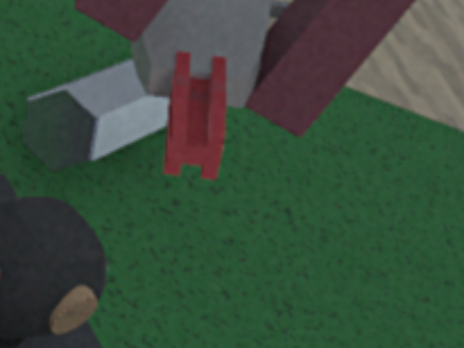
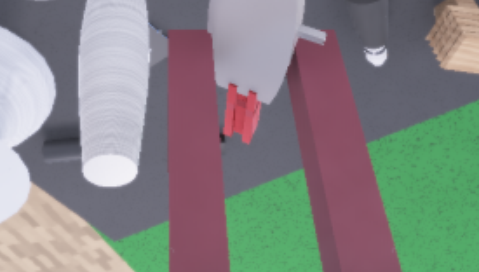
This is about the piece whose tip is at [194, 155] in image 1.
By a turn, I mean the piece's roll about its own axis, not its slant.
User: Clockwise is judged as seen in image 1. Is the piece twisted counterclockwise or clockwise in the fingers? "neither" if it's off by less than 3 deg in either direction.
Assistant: counterclockwise

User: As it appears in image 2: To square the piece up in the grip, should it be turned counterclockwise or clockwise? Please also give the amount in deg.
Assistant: counterclockwise, 25.3 deg

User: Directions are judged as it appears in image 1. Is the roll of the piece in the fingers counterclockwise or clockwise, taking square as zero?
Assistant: counterclockwise

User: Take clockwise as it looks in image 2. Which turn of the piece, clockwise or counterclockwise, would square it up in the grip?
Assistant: counterclockwise
